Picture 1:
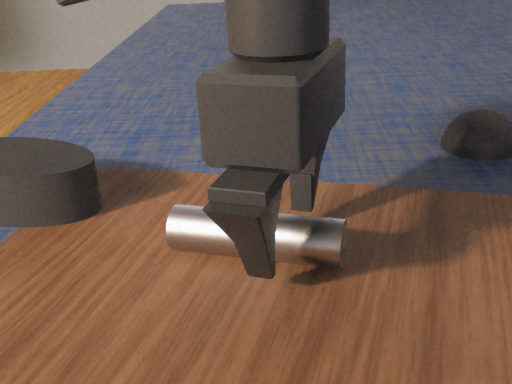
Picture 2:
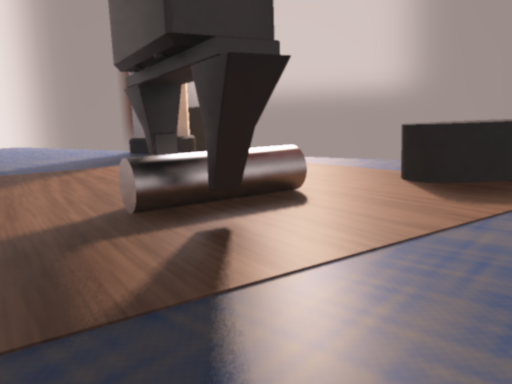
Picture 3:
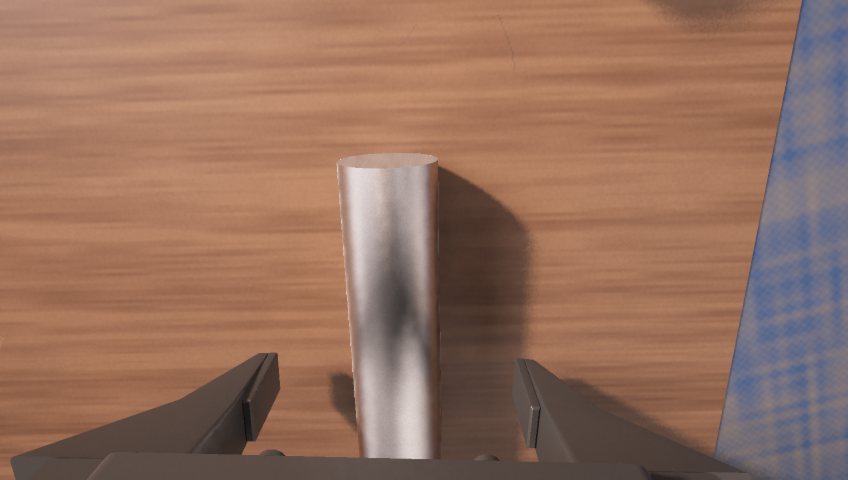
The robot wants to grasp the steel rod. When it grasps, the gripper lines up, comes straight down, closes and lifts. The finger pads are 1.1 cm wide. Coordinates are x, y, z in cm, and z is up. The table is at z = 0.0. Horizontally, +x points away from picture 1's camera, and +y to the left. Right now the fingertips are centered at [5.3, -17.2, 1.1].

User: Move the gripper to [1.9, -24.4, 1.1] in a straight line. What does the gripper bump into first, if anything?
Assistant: Nothing
